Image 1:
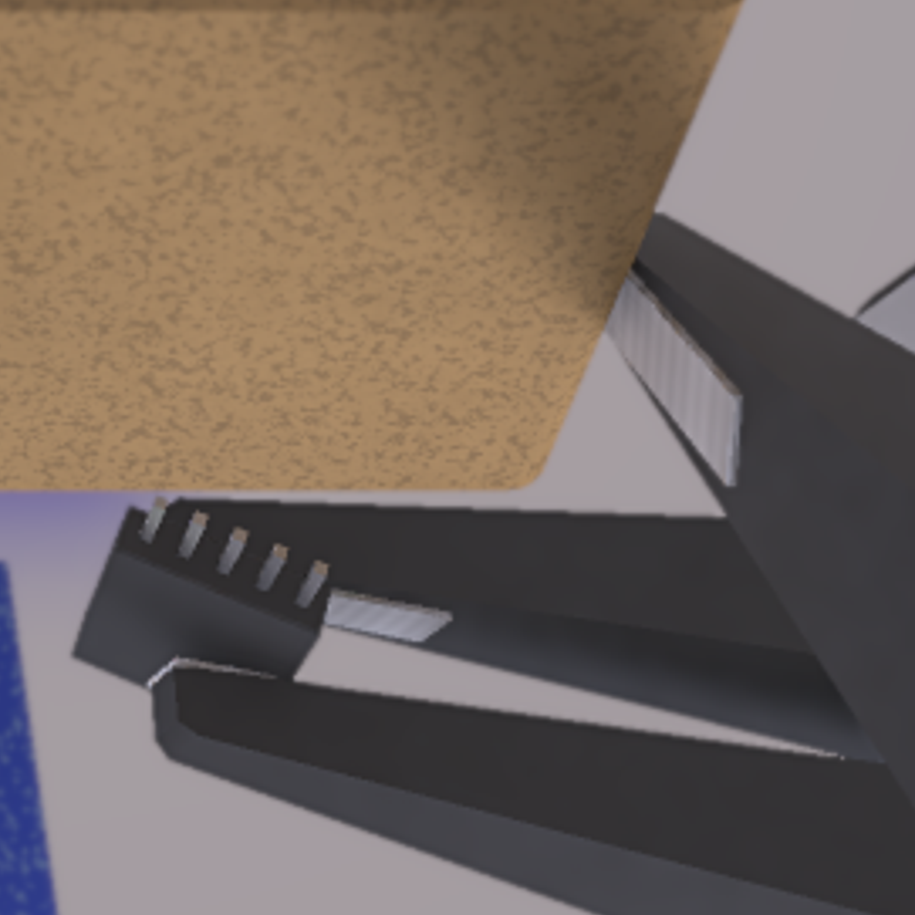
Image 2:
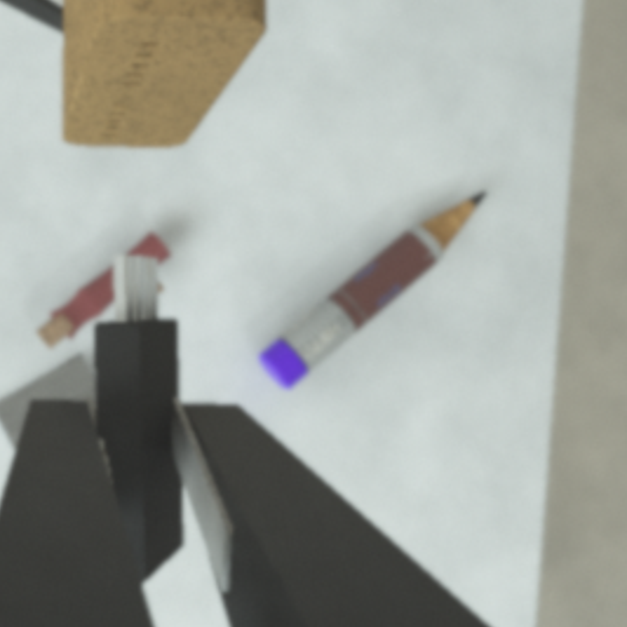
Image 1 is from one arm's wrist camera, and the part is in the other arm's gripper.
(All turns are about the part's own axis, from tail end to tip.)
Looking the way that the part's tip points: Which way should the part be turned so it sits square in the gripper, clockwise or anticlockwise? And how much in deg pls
21 deg clockwise

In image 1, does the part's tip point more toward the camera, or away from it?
Toward

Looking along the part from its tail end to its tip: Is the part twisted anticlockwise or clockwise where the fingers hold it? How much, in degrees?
21 deg anticlockwise
